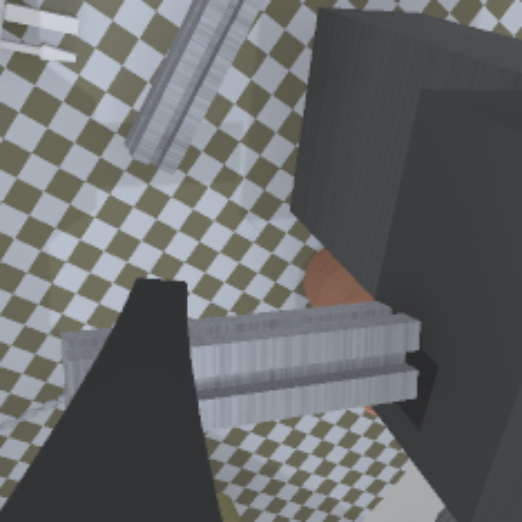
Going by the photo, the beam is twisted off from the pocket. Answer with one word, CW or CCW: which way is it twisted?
CCW
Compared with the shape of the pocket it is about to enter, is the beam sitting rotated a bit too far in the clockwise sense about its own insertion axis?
No
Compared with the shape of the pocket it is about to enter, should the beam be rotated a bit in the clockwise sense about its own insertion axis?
Yes
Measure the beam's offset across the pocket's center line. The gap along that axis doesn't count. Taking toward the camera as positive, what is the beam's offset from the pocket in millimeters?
2.7 mm
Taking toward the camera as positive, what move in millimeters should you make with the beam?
-2.7 mm
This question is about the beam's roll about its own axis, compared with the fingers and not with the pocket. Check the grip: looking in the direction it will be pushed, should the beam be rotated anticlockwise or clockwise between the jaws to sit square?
It should be rotated clockwise between the jaws.
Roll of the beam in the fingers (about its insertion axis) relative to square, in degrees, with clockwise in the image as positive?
-17°
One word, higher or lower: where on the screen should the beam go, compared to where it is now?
lower
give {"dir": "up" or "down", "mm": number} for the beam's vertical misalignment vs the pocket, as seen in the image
{"dir": "up", "mm": 5.4}
